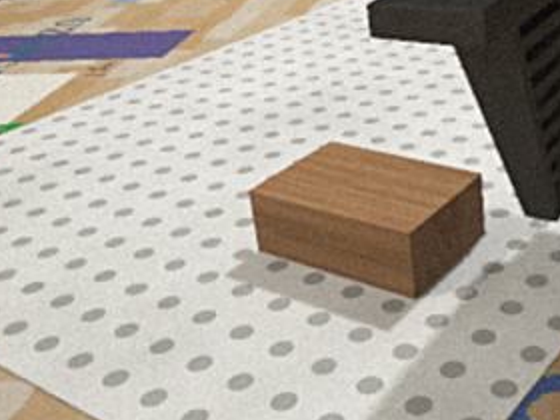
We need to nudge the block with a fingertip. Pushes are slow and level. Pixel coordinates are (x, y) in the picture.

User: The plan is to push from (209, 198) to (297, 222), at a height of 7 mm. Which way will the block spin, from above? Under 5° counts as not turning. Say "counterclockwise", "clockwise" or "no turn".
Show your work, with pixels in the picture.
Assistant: In the picture, it goes mostly right.
The center of mass is at (368, 212).
The push's line passes below the center of mass.
Pushing right, below the center of mass, turns it counterclockwise.
Answer: counterclockwise
